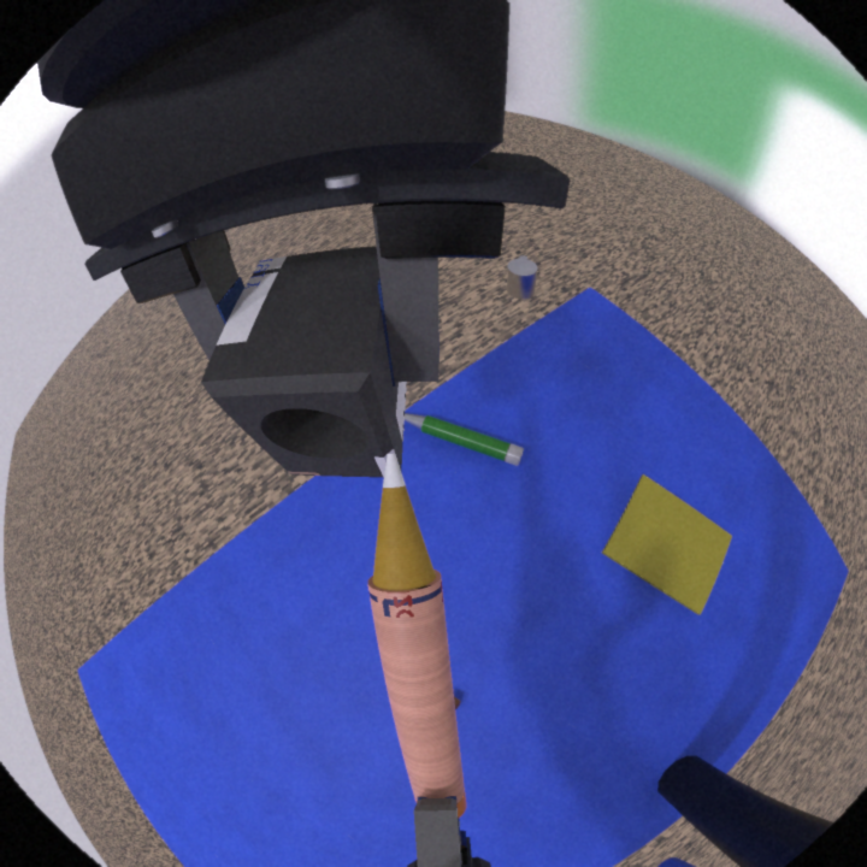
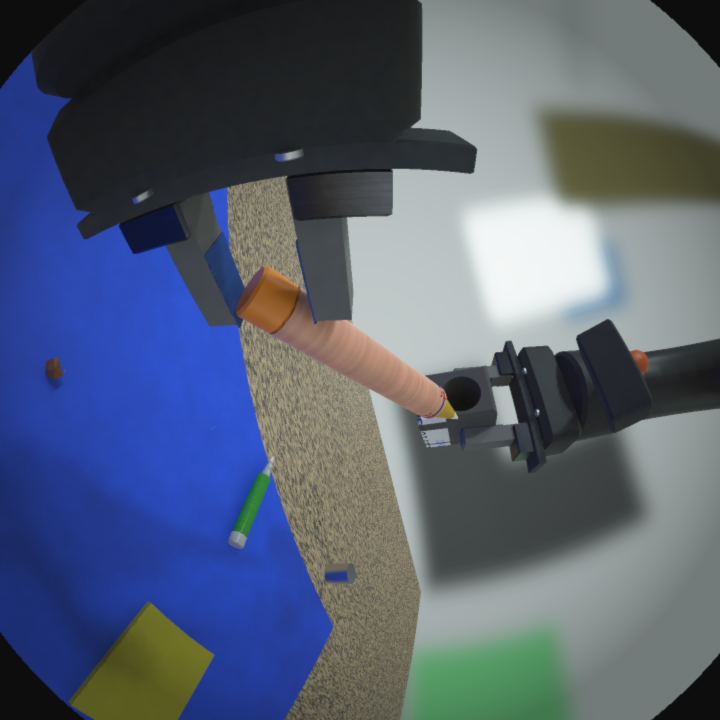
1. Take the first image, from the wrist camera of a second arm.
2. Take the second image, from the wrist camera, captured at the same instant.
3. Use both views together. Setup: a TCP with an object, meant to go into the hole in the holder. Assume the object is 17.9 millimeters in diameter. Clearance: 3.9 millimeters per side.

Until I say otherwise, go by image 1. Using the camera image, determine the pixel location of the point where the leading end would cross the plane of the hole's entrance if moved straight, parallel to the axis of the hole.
(391, 446)
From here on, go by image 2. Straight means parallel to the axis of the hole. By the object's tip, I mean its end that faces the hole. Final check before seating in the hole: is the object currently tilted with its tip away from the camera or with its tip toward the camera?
It is tilted with its tip 7° away from the camera.
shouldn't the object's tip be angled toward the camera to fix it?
yes
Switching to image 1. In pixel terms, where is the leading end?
(391, 453)
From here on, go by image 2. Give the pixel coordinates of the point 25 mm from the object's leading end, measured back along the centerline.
(436, 405)
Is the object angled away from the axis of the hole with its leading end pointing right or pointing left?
Right
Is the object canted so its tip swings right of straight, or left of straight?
Right
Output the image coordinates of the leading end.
(456, 417)
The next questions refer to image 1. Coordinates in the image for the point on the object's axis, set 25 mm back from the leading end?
(401, 558)
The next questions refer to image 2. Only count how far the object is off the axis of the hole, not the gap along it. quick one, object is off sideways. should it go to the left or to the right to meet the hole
to the right
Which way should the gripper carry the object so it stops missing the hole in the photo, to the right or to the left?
It should carry it to the right.
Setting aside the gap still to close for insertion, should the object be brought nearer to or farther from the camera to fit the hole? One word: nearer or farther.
farther
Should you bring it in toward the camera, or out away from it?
Out away from it
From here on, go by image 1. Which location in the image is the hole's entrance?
(314, 436)
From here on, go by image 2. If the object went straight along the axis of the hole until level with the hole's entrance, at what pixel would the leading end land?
(456, 419)
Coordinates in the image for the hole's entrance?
(461, 393)
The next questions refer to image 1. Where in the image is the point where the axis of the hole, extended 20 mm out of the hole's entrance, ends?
(301, 522)
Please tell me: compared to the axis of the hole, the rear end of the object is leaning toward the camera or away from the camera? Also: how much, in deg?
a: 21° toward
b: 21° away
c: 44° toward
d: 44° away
b
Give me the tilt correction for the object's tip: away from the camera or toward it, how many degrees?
Away from the camera, 21°
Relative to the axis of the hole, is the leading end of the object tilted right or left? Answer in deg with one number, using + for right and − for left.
-11
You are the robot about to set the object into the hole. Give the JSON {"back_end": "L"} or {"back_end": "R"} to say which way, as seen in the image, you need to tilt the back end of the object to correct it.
{"back_end": "L"}
